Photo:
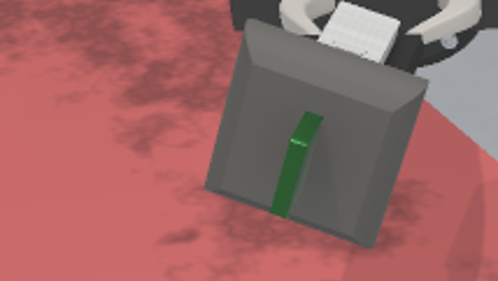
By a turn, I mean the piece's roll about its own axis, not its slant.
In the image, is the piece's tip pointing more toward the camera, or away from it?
toward

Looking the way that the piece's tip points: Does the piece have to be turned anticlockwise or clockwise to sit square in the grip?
clockwise
